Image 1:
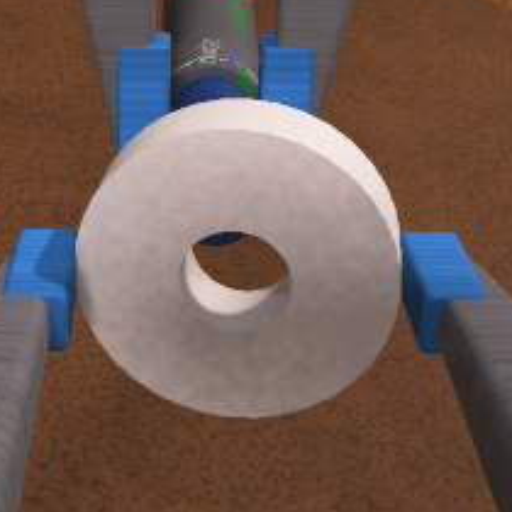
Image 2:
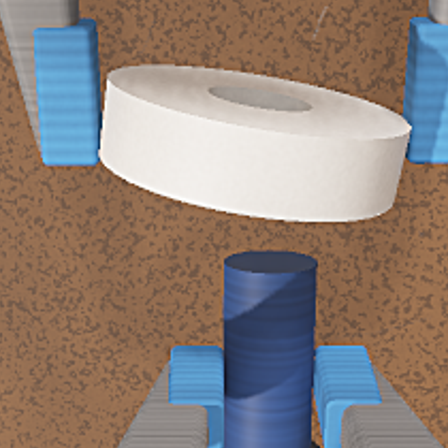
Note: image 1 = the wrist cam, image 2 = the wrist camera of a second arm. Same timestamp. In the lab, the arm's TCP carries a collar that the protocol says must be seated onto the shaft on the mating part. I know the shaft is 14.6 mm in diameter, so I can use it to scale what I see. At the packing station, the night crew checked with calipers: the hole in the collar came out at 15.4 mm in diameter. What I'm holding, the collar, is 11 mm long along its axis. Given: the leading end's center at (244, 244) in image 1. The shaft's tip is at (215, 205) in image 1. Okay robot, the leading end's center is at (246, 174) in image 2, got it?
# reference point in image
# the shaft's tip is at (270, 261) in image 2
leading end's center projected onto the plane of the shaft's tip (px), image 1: (240, 196)
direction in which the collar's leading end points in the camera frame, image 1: [0.13, -0.45, 0.88]
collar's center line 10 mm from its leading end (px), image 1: (235, 277)
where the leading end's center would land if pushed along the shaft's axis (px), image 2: (245, 264)
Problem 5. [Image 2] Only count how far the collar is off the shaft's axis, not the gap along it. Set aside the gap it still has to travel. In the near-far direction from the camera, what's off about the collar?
It's too near the camera.
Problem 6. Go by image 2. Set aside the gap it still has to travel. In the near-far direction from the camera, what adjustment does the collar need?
Move it farther from the camera.
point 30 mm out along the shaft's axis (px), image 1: (219, 319)
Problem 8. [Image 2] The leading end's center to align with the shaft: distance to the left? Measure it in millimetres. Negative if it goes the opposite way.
-3.8
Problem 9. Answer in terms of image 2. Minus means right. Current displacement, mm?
3.8 mm
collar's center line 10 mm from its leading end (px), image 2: (258, 107)
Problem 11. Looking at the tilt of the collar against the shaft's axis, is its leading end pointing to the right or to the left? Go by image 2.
left
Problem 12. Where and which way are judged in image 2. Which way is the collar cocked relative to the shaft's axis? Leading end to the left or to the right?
left
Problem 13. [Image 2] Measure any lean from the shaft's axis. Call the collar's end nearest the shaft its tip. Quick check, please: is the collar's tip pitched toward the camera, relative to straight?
No
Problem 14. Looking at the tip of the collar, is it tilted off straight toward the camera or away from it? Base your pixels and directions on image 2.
Away
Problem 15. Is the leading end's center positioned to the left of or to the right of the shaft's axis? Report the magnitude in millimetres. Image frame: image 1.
4.0 mm right
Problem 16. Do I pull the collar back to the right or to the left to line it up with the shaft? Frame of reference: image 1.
left
